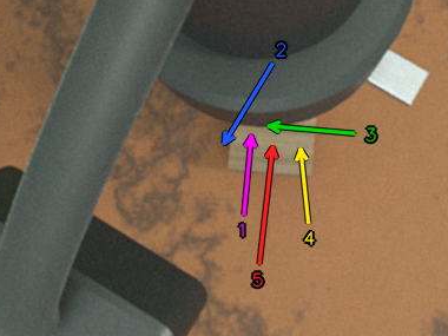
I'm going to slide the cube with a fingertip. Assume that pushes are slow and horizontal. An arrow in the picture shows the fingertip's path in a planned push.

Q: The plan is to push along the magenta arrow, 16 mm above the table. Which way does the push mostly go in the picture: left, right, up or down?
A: up

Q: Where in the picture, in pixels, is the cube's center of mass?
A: [274, 135]

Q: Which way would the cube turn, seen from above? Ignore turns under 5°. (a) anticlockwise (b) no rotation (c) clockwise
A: c
